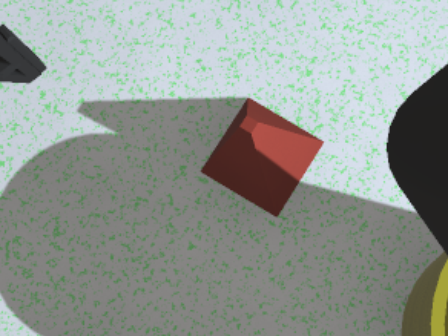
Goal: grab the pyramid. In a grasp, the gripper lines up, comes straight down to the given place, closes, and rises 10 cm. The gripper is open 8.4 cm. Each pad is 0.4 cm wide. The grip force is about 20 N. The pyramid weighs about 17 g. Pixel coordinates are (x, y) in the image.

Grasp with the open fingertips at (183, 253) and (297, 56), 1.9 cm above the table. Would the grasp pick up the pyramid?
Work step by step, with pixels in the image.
Way in: clear.
The fingers overlap it by 2.1 cm from their tips.
Width at the pads: 2.0 cm
Once gripped, the pads press on it about 20° from head-on.
Weight: about 17 g
Center of mass: (259, 148), 0.3 cm horizontally from the middle of where it's gripped
The pads can hold that.
Answer: Yes.
